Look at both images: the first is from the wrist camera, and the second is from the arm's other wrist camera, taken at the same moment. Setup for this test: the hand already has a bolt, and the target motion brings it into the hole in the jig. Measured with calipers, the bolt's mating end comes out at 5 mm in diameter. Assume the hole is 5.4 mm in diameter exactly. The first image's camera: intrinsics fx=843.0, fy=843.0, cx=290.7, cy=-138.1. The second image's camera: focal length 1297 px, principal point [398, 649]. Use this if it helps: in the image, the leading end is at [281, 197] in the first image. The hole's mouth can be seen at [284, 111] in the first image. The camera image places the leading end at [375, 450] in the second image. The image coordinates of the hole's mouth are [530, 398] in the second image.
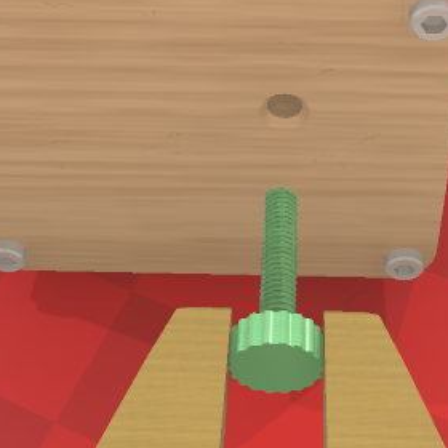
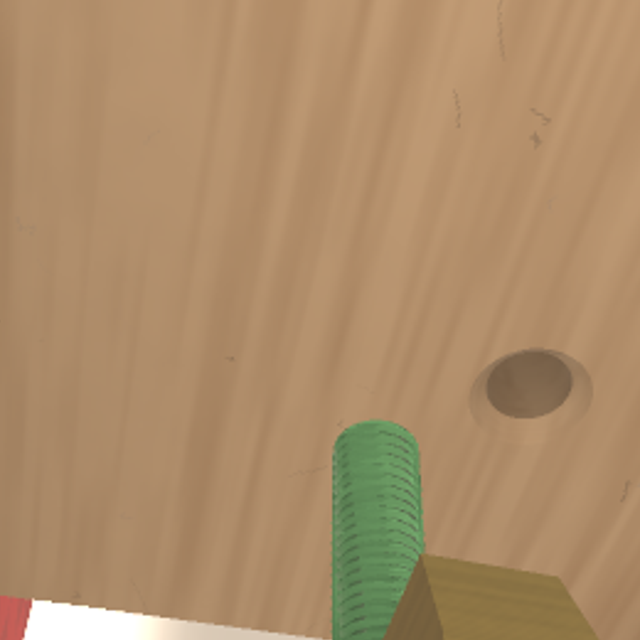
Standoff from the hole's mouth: 7.4 mm
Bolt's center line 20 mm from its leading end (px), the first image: [277, 329]
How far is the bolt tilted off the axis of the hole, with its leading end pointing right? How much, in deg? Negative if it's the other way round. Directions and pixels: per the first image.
0
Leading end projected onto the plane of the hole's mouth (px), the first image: [282, 156]
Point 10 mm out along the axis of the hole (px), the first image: [282, 166]
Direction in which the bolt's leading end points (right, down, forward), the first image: [0.02, -0.53, 0.85]
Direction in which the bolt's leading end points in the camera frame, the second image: [-0.03, -0.79, 0.62]
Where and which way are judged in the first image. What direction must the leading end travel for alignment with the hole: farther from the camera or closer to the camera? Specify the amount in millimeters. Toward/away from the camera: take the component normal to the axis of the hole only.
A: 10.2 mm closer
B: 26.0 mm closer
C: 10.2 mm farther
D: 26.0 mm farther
A
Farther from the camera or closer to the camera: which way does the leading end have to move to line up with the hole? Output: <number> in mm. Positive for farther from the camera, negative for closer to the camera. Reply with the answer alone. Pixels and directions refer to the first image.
-10.2
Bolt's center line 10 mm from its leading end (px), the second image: [379, 583]
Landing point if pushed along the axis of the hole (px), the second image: [373, 364]
